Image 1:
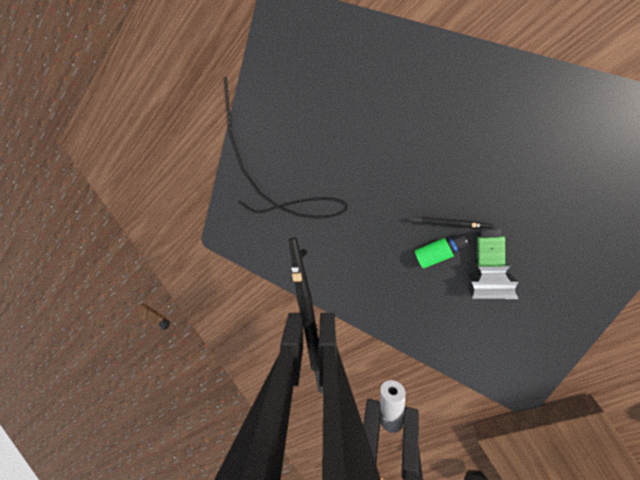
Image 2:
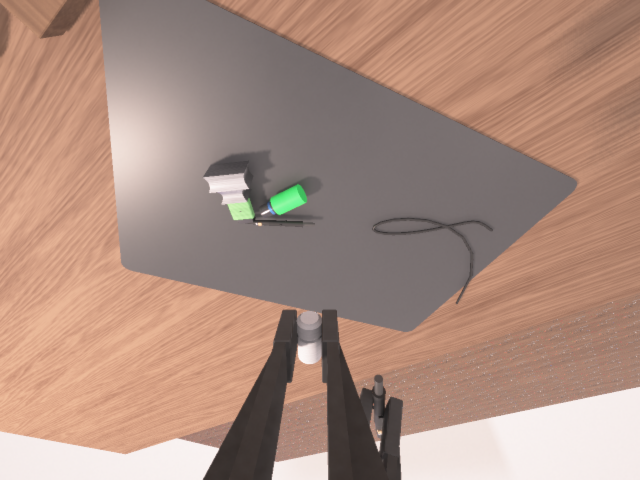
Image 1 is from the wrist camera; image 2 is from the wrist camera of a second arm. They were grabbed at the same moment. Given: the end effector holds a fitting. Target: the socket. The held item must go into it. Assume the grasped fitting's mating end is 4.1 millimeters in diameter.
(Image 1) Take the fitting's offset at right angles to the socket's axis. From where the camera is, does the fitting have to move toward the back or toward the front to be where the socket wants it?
back
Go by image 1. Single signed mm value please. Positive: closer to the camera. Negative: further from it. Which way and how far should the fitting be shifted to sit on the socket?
-3.3
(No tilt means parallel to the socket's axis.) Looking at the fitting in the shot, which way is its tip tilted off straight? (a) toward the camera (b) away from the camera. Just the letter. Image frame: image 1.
a
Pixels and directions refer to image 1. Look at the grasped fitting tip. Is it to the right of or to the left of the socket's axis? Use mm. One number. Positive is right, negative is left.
-33.3
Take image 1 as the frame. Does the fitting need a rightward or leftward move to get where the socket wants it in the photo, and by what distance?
Rightward, 33.3 mm
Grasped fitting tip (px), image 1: (322, 389)
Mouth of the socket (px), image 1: (392, 390)
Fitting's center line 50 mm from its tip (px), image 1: (303, 292)
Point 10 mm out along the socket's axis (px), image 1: (393, 376)
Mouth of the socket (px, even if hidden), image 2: (310, 353)
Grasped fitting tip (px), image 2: (378, 378)
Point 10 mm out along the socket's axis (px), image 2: (310, 367)
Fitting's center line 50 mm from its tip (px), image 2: (379, 420)
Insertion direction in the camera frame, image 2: [0.01, -0.87, -0.49]
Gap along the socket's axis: 3.8 mm
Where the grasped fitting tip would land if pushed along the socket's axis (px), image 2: (379, 373)
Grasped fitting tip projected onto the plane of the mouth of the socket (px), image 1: (322, 395)
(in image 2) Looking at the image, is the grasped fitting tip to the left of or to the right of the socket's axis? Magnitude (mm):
Right, 32.9 mm
